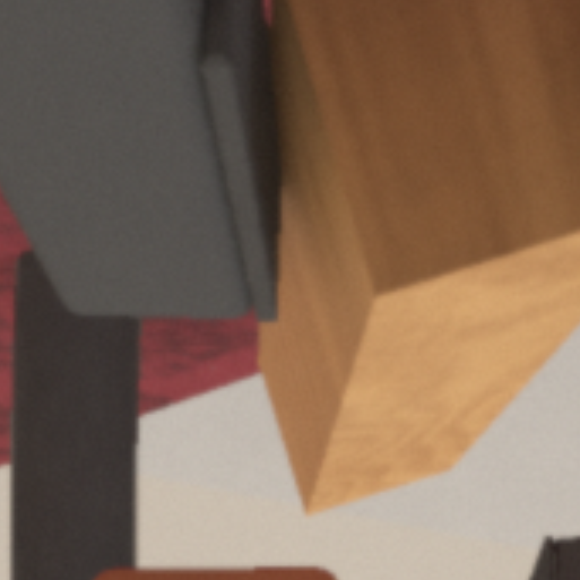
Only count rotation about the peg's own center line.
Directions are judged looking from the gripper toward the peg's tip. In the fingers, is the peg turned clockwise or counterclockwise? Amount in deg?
Counterclockwise, 20°
